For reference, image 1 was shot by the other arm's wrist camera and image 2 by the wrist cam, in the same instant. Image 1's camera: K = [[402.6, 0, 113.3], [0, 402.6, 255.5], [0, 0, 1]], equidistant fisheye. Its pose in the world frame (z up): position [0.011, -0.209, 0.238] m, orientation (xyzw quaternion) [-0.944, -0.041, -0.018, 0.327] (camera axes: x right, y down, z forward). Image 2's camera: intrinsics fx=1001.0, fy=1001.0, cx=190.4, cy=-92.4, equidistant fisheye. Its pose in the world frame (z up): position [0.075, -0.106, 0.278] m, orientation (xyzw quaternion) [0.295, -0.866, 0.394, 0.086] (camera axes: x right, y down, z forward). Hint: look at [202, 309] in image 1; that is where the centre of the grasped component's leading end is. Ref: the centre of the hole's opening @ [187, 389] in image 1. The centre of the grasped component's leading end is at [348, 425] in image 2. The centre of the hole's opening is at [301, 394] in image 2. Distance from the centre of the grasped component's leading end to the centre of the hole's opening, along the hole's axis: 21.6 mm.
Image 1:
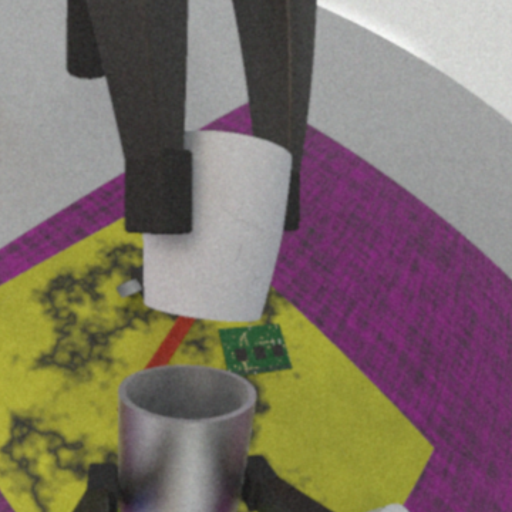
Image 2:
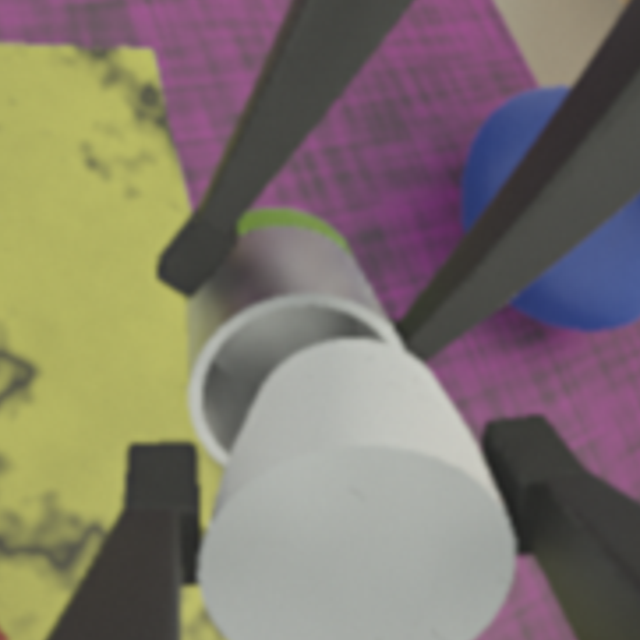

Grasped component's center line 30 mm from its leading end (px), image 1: [218, 167]
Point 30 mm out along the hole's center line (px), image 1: [192, 265]
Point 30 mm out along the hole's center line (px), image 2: [331, 500]
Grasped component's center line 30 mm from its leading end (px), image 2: [356, 557]
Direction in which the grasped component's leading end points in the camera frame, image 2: [0.12, 0.03, 0.99]
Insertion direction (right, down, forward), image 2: [-0.02, 0.02, 1.00]
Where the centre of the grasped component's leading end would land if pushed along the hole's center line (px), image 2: [324, 357]
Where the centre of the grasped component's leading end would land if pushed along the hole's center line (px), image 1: [196, 402]
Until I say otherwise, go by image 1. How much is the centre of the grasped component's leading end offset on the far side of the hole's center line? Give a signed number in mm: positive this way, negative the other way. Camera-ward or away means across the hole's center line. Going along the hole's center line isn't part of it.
-7
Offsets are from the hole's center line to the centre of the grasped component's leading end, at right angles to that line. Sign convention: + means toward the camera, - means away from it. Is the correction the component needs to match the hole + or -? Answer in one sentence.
The correction is -.
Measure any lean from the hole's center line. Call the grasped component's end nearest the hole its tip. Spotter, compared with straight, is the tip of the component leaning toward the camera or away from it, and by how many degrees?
Toward the camera, 5.5°
